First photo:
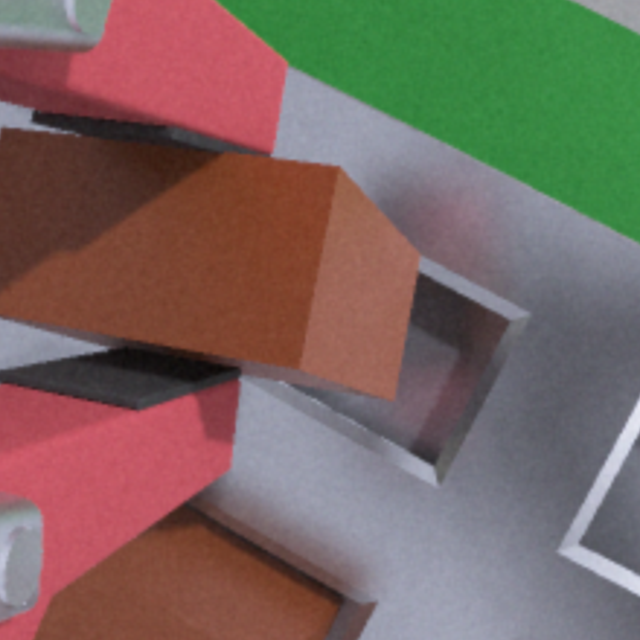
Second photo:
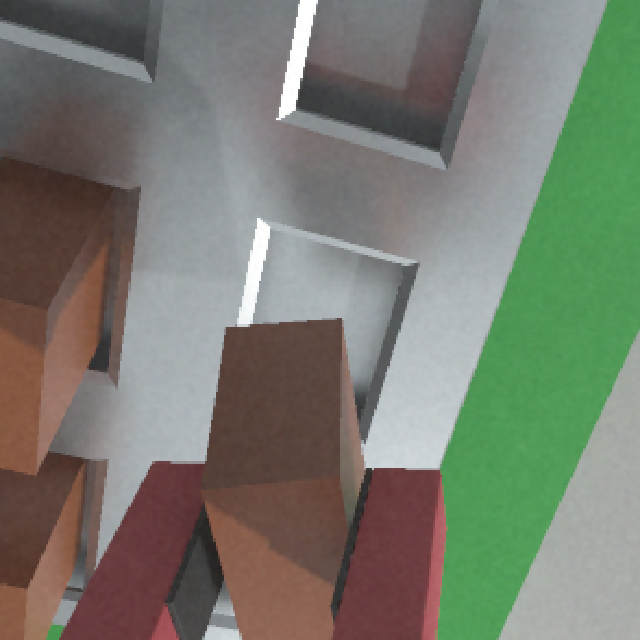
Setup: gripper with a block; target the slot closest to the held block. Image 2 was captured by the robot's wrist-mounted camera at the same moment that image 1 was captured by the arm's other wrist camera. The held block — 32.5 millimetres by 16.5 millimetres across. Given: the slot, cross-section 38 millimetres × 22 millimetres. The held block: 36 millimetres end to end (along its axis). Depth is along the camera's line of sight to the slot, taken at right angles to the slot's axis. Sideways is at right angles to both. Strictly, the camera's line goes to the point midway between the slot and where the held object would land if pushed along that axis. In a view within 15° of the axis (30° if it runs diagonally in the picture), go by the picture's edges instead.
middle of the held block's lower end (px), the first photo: (269,305)
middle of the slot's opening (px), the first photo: (345,326)
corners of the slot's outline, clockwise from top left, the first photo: (263,189), (510,320), (432,467), (191,332)
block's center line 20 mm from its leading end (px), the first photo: (205,273)
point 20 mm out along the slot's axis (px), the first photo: (305,324)
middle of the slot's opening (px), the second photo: (316,340)
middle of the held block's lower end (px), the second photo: (301,409)
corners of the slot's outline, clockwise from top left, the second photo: (269,231), (405,268), (356,434), (233,406)
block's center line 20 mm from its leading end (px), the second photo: (295,495)
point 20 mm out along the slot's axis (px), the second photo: (297,415)
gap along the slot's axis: 23.1 mm
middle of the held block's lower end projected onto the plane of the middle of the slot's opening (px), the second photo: (322,322)
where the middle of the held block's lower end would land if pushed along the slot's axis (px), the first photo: (320,310)
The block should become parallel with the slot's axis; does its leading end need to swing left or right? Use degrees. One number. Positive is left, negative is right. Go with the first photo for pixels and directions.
1
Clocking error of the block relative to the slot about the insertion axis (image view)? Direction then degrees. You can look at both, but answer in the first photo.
CCW 19 deg
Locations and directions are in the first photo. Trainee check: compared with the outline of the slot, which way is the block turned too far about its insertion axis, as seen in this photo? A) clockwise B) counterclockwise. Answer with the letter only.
B
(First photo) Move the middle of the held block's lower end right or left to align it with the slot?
right
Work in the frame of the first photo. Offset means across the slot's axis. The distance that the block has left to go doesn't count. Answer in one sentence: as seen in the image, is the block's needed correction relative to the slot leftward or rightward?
Its needed correction is rightward.
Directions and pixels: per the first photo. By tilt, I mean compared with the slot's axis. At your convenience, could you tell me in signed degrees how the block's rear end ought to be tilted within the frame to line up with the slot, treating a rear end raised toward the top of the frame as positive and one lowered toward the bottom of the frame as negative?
-7°
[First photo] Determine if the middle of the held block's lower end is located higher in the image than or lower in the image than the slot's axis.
higher
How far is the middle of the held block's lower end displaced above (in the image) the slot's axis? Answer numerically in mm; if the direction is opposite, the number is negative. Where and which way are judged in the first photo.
2.2
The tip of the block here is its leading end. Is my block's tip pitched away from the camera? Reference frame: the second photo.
Yes.
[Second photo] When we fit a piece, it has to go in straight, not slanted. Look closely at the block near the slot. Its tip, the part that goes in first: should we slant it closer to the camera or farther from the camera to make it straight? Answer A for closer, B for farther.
A
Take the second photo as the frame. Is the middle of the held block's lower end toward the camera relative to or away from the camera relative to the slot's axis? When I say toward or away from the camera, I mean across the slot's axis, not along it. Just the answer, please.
toward
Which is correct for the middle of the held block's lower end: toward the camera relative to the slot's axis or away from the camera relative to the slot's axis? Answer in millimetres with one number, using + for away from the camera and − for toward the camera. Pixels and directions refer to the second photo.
-4.0
